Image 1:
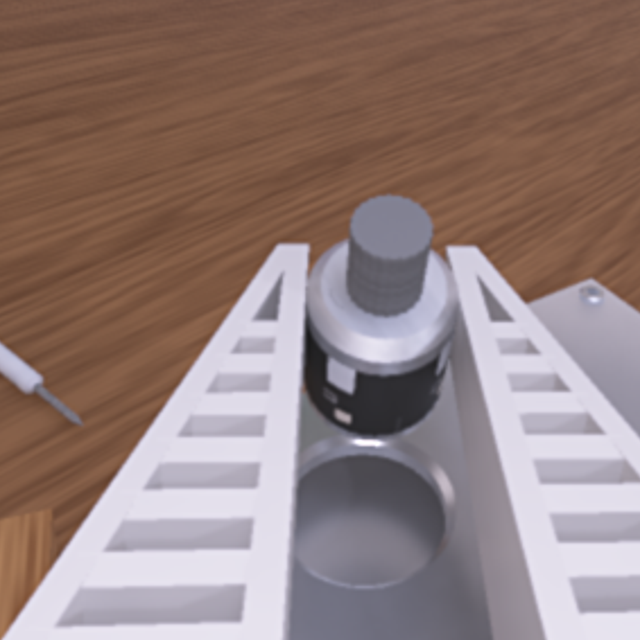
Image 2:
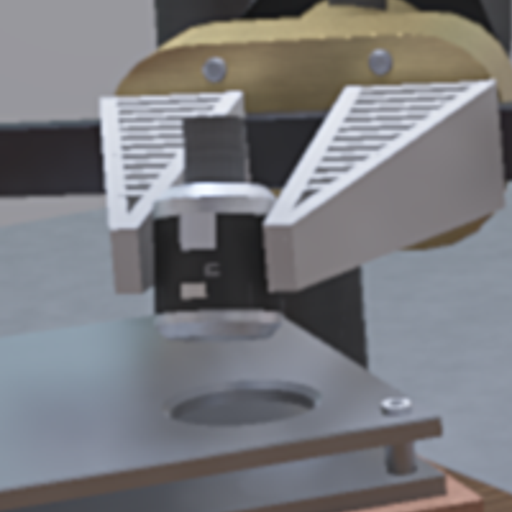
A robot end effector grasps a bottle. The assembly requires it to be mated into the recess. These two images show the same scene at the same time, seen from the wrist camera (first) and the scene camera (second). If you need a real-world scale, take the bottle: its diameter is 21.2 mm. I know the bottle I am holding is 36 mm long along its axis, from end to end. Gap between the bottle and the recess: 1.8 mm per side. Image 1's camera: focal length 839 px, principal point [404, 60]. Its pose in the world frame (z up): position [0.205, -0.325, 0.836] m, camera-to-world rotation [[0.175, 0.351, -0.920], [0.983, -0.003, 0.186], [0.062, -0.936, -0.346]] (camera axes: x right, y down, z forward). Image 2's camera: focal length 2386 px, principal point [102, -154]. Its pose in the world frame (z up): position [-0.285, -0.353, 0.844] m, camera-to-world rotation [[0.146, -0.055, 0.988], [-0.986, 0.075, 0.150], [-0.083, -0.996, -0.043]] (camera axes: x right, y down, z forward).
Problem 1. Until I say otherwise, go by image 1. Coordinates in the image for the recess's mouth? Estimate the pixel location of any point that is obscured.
[364, 502]
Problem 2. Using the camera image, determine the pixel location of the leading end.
[372, 381]
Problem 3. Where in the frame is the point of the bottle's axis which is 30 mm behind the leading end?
[387, 257]
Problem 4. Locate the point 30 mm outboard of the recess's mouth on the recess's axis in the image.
[374, 336]
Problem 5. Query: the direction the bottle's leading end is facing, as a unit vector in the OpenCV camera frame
[-0.09, 0.78, 0.62]
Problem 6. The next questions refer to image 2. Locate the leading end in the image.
[218, 338]
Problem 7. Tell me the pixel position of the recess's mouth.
[241, 402]
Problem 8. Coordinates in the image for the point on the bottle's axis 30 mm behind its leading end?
[214, 156]
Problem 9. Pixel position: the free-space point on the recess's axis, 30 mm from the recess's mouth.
[227, 227]
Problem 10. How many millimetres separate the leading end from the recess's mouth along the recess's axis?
13.6 mm
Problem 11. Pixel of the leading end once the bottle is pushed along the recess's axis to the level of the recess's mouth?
[225, 419]
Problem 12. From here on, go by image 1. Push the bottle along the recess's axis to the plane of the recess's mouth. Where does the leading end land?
[367, 450]
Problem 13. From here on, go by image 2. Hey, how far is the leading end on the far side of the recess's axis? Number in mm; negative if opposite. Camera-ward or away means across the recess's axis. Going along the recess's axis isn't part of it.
-9.5
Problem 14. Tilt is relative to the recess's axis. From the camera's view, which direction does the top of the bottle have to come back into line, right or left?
Left
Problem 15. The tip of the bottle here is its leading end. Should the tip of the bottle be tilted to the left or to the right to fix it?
The tip should be tilted to the right.
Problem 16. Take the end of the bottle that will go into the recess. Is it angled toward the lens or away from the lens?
Toward the lens
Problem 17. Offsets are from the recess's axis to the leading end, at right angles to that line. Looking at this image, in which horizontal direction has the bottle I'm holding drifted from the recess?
To the left.
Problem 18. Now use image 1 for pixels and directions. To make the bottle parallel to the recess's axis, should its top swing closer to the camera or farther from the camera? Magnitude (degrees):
farther, 18°
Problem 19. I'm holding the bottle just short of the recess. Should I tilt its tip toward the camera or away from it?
Toward the camera.
